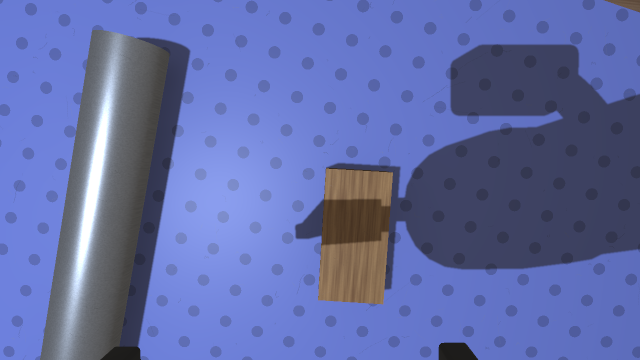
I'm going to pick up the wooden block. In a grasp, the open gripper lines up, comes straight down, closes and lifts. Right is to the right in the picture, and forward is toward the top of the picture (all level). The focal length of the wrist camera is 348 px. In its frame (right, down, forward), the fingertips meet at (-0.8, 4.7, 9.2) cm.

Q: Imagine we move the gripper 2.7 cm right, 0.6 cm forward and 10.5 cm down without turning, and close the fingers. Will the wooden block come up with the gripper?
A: Yes
